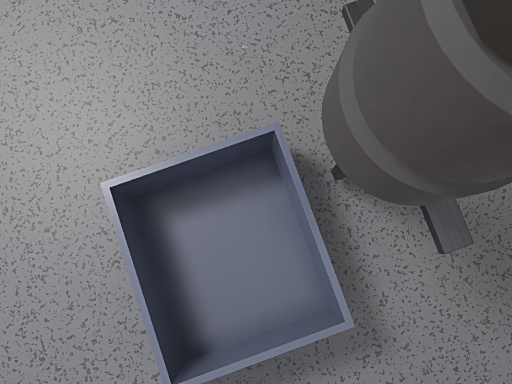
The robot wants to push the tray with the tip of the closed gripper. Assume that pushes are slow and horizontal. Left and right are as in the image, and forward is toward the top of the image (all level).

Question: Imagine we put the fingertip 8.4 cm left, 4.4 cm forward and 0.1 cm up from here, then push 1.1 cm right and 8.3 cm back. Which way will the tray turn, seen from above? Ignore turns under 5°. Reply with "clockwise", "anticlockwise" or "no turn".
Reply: no turn
